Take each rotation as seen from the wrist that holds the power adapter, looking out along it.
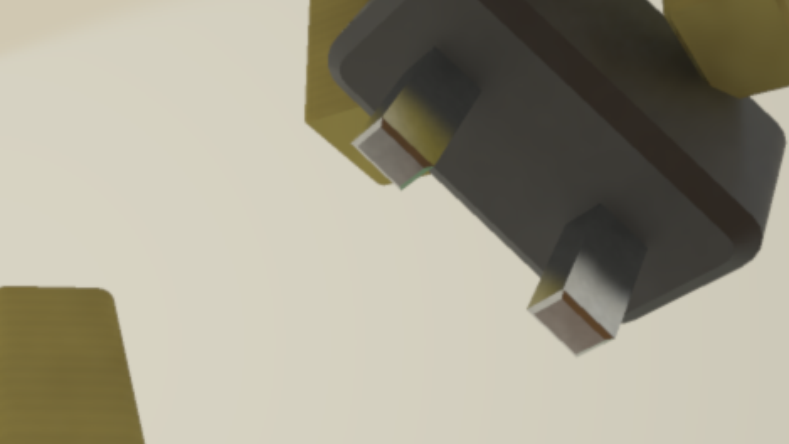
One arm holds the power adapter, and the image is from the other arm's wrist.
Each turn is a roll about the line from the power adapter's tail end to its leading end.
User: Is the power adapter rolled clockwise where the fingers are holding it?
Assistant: yes
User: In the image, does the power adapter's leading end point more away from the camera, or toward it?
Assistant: toward
